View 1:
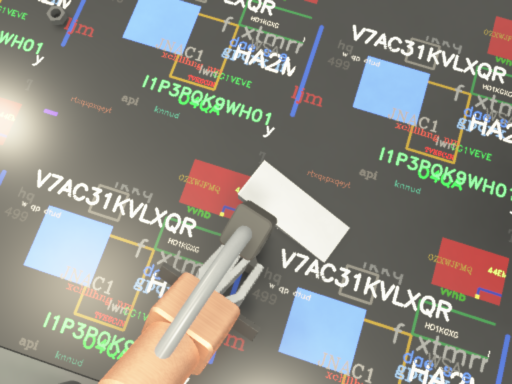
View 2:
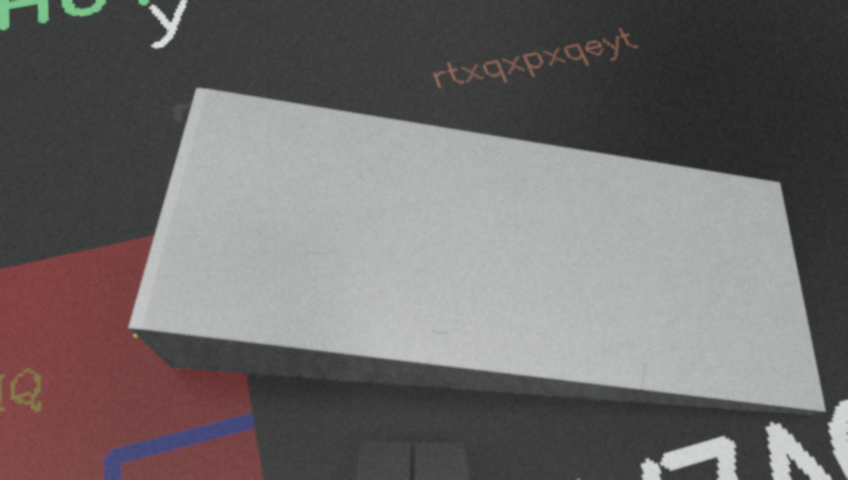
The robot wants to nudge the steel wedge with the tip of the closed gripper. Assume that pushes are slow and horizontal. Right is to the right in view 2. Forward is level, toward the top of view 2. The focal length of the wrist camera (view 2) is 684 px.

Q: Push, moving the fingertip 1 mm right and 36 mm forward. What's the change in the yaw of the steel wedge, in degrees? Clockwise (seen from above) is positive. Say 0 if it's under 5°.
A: 0

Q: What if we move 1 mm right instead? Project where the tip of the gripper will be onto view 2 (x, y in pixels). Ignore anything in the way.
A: (420, 470)

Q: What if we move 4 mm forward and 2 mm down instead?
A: (412, 445)
